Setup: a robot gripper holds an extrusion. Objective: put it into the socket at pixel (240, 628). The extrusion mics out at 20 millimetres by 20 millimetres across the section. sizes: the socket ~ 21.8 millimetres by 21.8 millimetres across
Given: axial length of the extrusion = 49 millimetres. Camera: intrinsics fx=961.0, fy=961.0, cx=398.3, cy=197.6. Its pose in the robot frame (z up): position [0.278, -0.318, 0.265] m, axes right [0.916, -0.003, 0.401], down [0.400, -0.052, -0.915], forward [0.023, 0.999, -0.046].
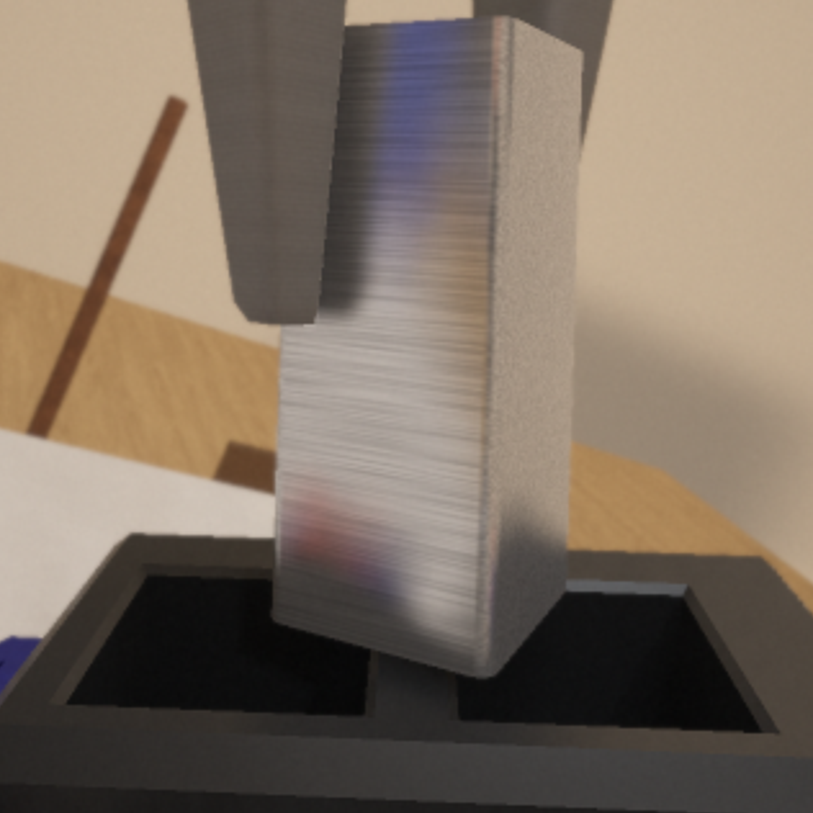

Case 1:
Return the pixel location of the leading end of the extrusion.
(425, 601)
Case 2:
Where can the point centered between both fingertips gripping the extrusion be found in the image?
(409, 318)
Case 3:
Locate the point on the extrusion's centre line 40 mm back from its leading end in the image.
(438, 143)
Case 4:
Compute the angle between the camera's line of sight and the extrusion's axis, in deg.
66.8 degrees
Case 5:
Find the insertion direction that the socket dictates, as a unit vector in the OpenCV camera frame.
[-0.03, 1.00, 0.05]
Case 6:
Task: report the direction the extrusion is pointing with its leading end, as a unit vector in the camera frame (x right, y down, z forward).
[-0.03, 1.00, 0.01]
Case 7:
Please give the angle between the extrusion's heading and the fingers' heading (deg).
3.7 degrees
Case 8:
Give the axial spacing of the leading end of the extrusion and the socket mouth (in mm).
1 mm
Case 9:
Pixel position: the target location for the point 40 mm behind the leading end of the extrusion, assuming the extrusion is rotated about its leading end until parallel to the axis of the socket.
(439, 143)
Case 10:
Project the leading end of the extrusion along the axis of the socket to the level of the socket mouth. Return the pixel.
(425, 611)
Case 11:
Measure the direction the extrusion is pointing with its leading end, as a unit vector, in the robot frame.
[0.37, -0.04, -0.93]
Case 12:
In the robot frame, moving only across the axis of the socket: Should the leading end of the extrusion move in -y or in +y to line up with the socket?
-y
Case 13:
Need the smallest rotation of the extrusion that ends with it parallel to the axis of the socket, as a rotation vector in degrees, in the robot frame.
[2, 0, 1]
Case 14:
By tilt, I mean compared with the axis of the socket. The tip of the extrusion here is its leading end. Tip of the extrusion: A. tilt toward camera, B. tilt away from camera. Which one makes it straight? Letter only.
B
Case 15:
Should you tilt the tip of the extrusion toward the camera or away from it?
away
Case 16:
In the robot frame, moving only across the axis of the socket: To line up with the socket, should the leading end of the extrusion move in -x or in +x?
-x
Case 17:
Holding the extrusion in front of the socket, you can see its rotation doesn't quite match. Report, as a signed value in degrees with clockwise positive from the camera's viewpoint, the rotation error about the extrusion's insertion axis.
+25.8 degrees
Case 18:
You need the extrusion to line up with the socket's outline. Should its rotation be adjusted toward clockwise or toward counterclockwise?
It should be adjusted toward counterclockwise.
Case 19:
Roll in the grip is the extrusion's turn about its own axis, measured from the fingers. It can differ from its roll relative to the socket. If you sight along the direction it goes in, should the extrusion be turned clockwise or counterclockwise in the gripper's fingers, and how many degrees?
Clockwise, 19.9 degrees
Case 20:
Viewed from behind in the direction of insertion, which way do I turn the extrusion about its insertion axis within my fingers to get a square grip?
Clockwise
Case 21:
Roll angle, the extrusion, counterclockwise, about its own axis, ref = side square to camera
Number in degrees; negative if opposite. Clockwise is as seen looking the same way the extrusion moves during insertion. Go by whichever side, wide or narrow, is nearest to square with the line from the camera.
-24.7
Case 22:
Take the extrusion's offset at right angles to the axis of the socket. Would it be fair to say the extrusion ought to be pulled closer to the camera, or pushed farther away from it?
pulled
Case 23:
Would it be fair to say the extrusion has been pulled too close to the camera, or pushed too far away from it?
pushed
